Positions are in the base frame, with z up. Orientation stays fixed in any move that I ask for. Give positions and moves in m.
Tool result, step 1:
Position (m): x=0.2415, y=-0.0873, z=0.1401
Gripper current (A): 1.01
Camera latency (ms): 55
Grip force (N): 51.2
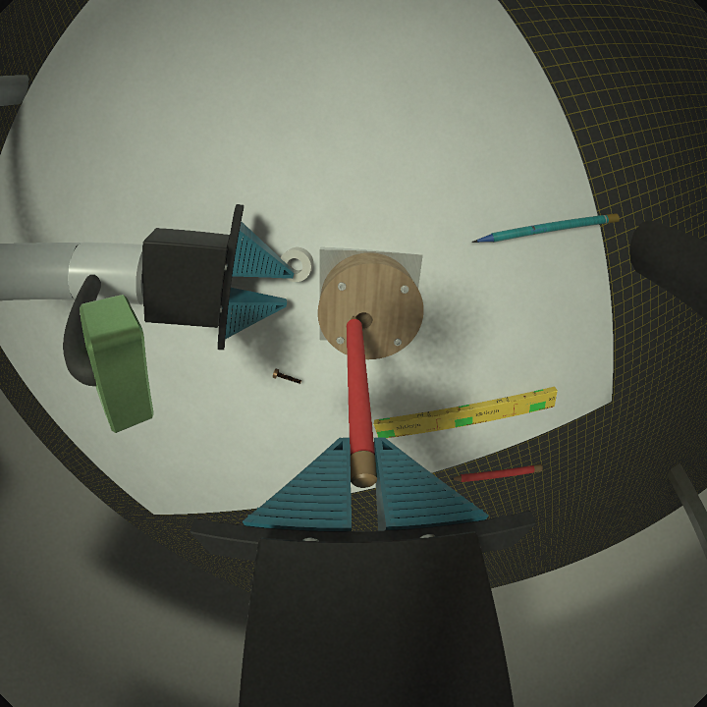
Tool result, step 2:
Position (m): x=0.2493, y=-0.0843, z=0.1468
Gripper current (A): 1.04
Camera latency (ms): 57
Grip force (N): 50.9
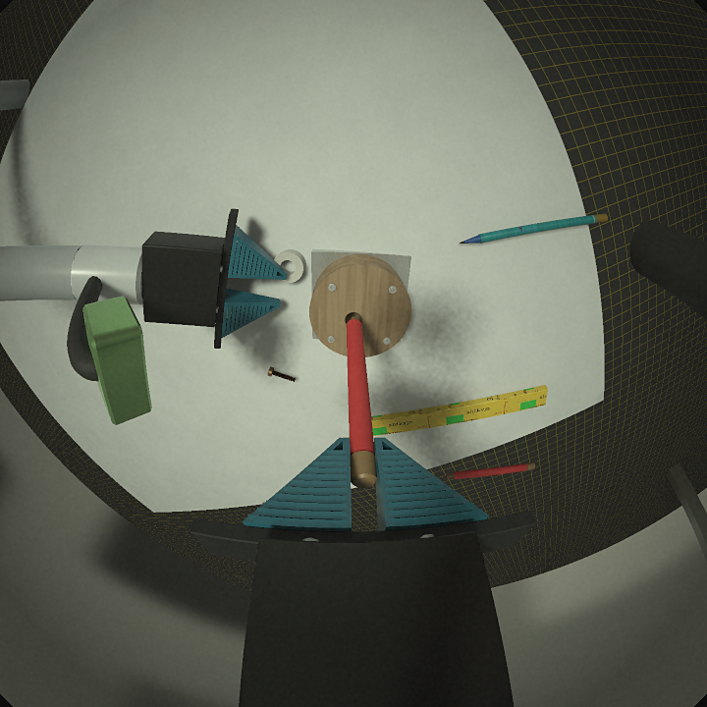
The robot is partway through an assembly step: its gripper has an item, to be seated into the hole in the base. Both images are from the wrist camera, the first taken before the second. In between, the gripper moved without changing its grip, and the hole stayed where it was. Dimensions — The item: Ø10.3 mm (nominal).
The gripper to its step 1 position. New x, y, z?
x=0.2415, y=-0.0873, z=0.1401
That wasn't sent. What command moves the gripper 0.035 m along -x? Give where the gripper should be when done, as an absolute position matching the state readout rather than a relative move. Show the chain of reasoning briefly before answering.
Now at x=0.2493, y=-0.0843, z=0.1468
Move by x=-0.0350, y=0.0000, z=0.0000
x: 0.2493 - 0.0350 = 0.2143
y: -0.0843 + 0.0000 = -0.0843
z: 0.1468 + 0.0000 = 0.1468
=> x=0.2143, y=-0.0843, z=0.1468
